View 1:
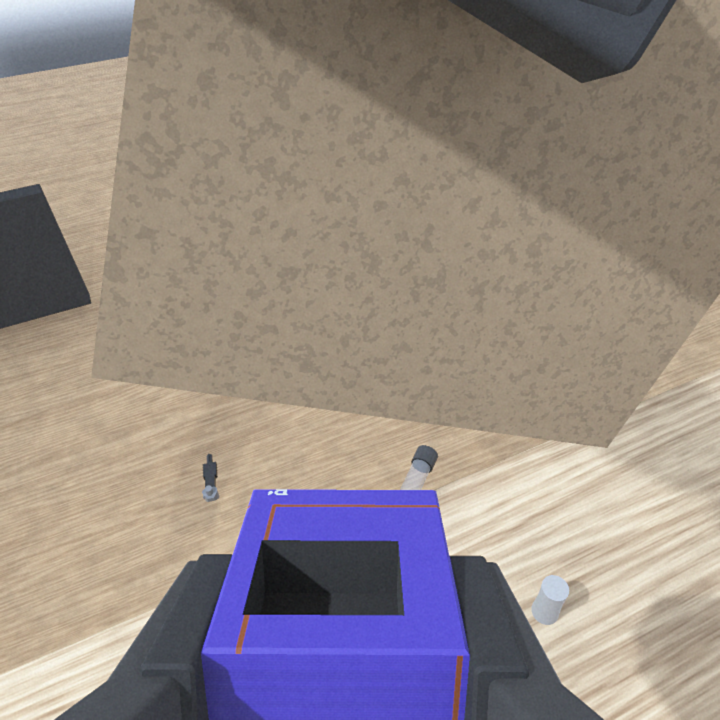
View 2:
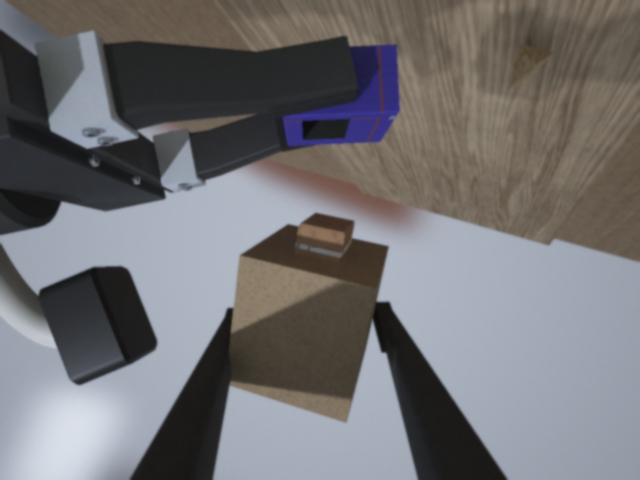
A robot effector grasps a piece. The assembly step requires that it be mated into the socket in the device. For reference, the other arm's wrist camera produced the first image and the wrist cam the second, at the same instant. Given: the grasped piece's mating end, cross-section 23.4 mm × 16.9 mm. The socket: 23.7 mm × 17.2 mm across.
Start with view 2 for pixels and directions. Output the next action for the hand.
Tilt the piece's back end 12 deg to the right and 18 deg toward the viewer, pivoting on its tip. Turn it 14 deg clockwise, as seen from its back end. Then slide it straight in.

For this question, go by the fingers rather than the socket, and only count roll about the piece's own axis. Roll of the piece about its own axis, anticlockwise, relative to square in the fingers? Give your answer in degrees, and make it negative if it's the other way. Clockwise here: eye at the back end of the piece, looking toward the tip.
16
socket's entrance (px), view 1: [326, 574]
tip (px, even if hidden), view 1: [322, 369]
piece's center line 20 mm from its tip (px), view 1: [369, 239]
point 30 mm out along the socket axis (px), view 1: [323, 402]
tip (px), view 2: [328, 221]
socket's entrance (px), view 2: [324, 130]
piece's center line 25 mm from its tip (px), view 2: [318, 282]
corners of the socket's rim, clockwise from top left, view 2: [301, 120], [350, 118], [344, 138], [302, 140]
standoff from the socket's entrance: 35.0 mm
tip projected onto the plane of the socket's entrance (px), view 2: [324, 130]
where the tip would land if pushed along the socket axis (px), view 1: [327, 574]
